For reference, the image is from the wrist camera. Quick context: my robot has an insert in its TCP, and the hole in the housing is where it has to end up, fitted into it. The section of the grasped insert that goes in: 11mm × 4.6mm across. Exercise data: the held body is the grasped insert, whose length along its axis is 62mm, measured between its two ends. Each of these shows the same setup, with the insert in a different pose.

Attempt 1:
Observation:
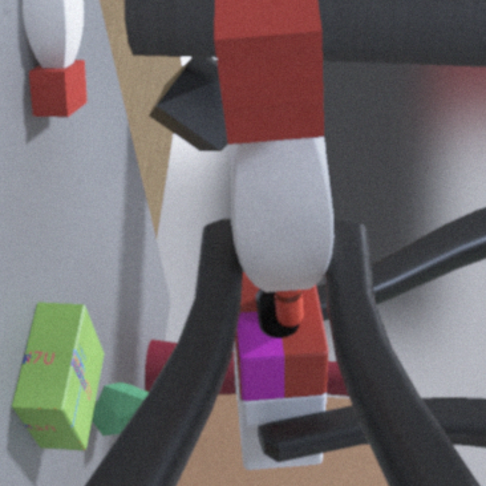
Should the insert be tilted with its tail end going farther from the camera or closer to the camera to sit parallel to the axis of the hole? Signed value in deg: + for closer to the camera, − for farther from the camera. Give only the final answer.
-5
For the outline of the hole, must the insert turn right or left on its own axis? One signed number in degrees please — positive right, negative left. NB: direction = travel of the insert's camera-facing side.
4
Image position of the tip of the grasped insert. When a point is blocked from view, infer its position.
(289, 302)
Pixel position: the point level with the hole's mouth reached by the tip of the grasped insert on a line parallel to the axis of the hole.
(289, 306)

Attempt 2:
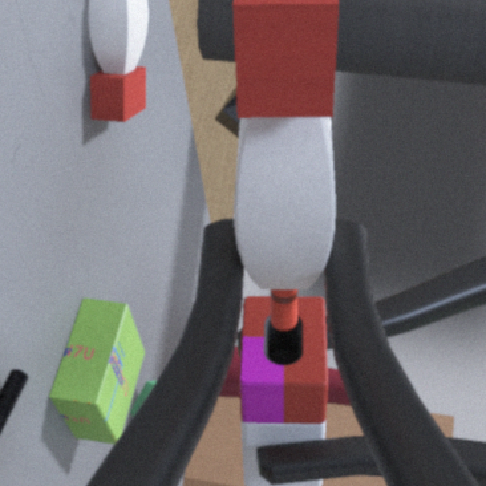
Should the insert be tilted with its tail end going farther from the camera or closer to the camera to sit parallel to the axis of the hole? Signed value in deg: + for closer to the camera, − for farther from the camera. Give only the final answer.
0
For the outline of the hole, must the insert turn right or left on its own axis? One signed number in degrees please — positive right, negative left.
0
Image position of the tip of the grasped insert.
(283, 308)
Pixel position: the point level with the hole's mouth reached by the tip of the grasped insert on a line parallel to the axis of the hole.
(283, 337)

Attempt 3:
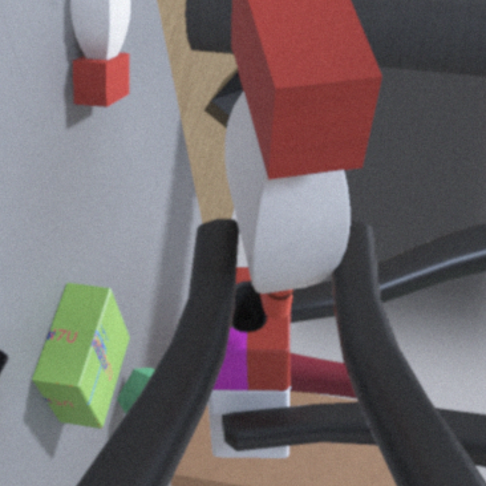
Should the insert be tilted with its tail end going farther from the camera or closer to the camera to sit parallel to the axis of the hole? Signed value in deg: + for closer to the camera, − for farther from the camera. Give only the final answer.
-13
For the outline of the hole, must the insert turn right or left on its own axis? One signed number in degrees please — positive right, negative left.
-13
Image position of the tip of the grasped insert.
(273, 294)
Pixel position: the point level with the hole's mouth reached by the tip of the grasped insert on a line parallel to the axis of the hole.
(273, 311)

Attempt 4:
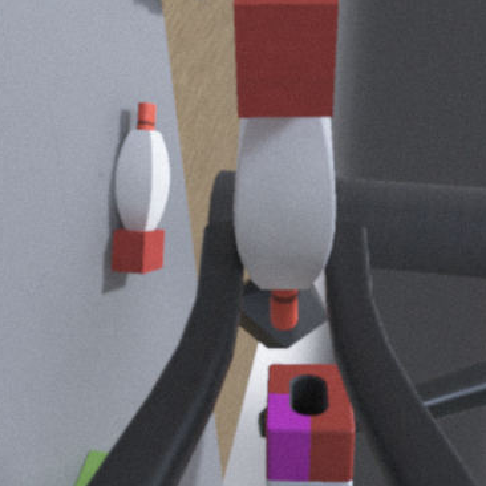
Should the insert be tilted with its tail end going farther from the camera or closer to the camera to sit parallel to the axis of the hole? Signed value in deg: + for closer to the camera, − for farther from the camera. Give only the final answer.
-17
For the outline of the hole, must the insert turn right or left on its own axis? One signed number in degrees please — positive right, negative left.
0
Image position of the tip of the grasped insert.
(283, 308)
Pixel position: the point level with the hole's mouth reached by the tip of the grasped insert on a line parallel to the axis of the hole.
(282, 392)

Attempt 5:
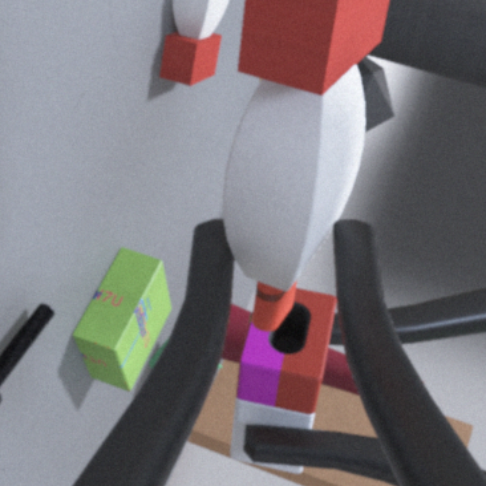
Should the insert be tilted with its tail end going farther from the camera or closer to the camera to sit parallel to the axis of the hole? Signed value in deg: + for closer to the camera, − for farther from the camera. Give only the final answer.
10
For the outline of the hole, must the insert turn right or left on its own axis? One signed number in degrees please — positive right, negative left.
14
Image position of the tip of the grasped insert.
(272, 313)
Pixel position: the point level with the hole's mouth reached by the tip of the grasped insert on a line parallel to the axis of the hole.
(266, 356)

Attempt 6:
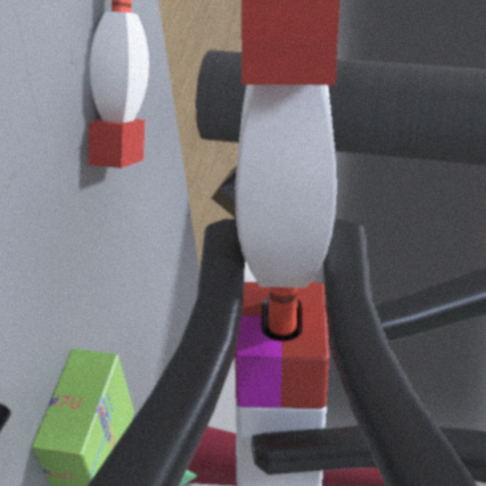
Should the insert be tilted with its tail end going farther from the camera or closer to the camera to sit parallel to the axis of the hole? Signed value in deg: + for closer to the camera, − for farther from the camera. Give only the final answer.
0
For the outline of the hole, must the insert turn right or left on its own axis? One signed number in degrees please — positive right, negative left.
0
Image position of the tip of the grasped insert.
(282, 315)
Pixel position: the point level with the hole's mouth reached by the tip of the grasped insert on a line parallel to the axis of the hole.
(282, 316)

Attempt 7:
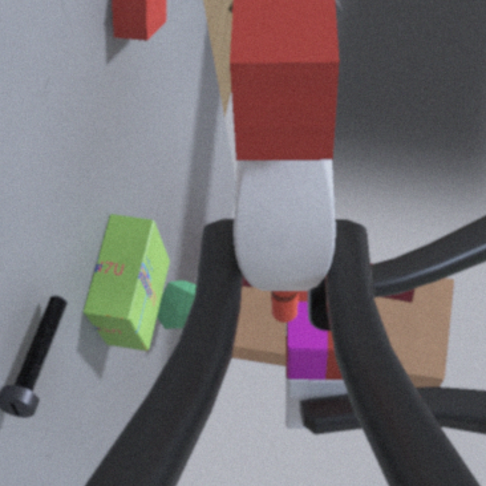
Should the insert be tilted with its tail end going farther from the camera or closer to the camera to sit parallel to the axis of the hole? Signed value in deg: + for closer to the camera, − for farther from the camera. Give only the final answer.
0
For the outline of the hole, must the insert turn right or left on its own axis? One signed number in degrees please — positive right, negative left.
0
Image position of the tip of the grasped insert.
(284, 298)
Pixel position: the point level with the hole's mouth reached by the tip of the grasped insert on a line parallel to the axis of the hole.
(284, 332)
